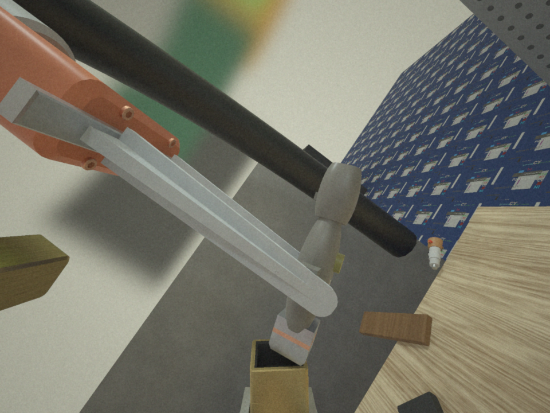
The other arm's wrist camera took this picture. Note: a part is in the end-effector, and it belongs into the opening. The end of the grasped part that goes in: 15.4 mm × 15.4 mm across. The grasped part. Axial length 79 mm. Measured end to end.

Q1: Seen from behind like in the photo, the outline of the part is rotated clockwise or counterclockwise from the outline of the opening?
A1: clockwise
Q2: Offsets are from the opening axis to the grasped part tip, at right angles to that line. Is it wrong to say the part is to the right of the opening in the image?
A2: No
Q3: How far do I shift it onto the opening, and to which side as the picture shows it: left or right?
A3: 5.3 mm to the left
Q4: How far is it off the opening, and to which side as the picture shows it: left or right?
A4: 5.3 mm to the right
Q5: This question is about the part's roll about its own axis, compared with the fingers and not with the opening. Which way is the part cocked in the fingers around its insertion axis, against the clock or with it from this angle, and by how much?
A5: With the clock, 20°
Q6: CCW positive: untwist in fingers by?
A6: +20°
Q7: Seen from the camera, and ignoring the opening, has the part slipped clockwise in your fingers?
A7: Yes
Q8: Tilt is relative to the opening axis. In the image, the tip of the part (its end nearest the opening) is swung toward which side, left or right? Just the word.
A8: left
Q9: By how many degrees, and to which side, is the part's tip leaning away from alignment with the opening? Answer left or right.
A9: 19 degrees, left
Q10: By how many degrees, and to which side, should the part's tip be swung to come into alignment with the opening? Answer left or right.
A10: 19 degrees, right
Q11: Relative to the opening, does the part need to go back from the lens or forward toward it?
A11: Back from the lens, 2.8 mm.
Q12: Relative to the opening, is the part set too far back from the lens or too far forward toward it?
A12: Too far forward toward the lens, 2.8 mm.
